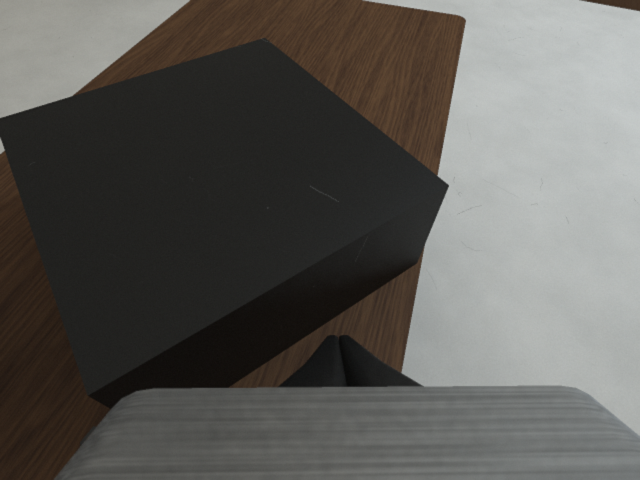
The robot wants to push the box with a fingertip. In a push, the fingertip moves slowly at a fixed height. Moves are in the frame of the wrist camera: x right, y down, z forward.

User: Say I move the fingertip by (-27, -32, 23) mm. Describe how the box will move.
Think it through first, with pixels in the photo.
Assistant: The push goes from (337, 350) to (270, 258).
In the photo, it goes mostly up.
The center of mass is at (221, 196). Projected to the push's height, it's at (217, 181).
The push's line passes through the center of mass.
Pushing up, through the center of mass, slides it with almost no turn.
Answer: It slides along with almost no turn.

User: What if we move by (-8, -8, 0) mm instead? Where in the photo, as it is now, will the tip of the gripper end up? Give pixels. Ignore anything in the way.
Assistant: (316, 327)

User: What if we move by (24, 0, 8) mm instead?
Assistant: (398, 344)
